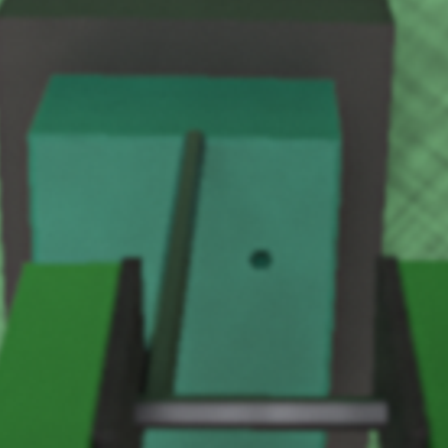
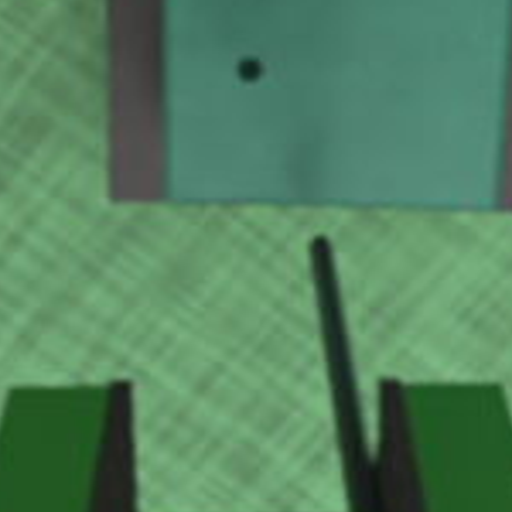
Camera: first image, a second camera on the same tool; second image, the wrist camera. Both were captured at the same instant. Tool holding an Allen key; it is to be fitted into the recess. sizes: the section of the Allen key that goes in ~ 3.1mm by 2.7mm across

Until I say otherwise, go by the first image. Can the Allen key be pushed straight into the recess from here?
No. Move the Allen key 9.3 mm right and 19.3 mm away from the camera. Then guide it straight in.
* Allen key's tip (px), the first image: (194, 139)
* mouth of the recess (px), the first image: (260, 259)
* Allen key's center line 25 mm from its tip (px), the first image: (183, 216)
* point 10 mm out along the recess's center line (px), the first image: (260, 292)
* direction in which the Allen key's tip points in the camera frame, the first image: [0.06, -0.50, 0.87]
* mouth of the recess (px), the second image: (249, 70)
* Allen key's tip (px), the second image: (320, 245)
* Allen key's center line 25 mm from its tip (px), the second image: (334, 327)
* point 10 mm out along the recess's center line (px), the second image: (250, 91)
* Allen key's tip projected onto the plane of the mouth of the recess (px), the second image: (317, 226)
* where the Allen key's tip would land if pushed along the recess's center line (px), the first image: (196, 120)
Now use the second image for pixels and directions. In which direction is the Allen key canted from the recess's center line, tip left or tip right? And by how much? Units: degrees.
1 deg left
